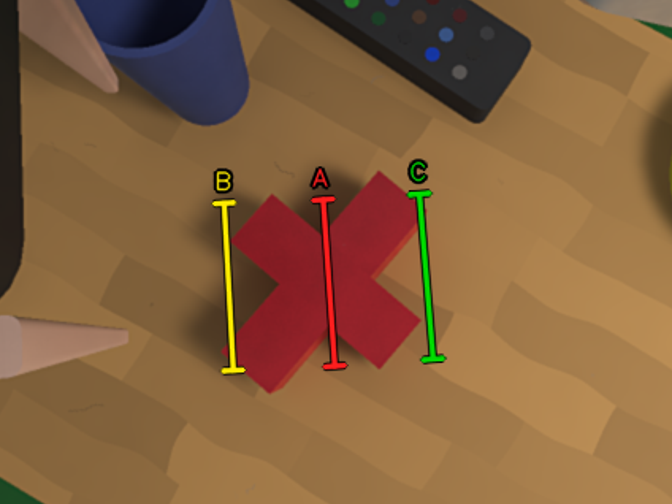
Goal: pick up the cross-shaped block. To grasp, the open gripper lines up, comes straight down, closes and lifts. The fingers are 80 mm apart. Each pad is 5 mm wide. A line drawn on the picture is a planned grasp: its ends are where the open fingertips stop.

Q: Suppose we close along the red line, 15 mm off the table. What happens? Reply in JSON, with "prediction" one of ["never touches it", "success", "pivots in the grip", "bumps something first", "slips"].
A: {"prediction": "success"}
